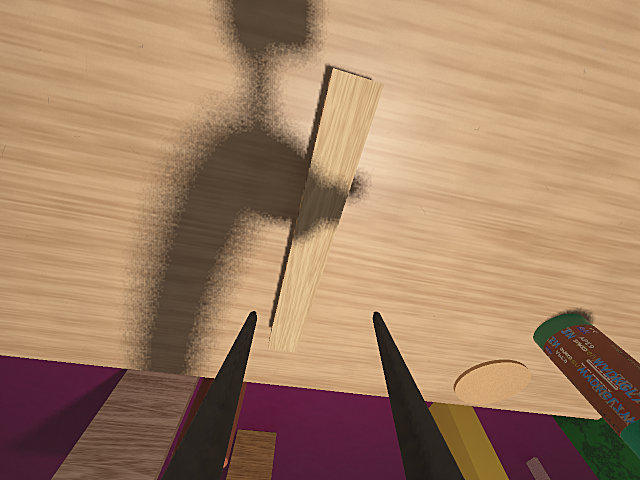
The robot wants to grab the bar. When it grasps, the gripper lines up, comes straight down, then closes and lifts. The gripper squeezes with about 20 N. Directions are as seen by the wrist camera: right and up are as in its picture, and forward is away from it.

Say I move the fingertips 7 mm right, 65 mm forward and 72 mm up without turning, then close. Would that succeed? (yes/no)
yes

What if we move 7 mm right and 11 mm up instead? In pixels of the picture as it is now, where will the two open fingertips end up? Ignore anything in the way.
(271, 290) and (387, 290)

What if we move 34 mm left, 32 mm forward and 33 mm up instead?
(212, 242) and (303, 243)

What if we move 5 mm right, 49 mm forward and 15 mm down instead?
(283, 314) and (364, 314)

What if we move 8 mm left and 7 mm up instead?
(239, 300) and (355, 300)

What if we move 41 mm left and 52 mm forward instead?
(214, 291) and (294, 291)

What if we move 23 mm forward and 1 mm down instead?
(267, 304) and (364, 304)

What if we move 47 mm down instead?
(257, 418) and (372, 417)

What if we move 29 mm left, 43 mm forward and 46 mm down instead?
(228, 368) and (313, 368)
